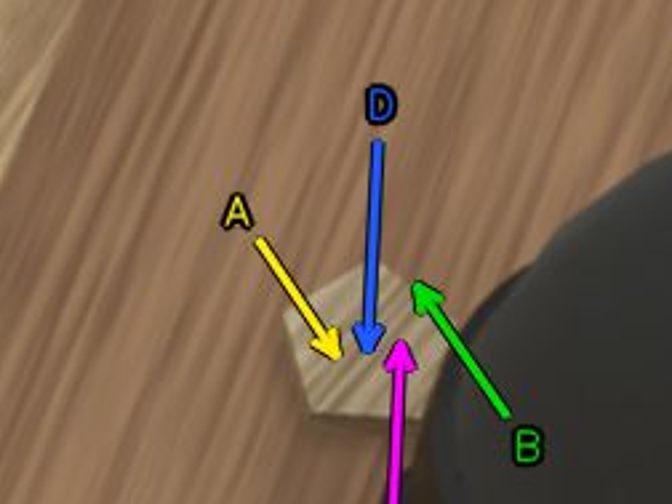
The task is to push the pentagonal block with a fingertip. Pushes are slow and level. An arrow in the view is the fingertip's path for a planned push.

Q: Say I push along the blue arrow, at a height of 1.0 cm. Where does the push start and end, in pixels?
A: From [378, 143] to [367, 348]

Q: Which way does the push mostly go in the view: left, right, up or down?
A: down

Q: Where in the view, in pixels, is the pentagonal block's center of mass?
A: [366, 355]

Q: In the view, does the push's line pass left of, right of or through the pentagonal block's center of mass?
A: Through it

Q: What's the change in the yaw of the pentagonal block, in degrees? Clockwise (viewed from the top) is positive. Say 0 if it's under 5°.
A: 0
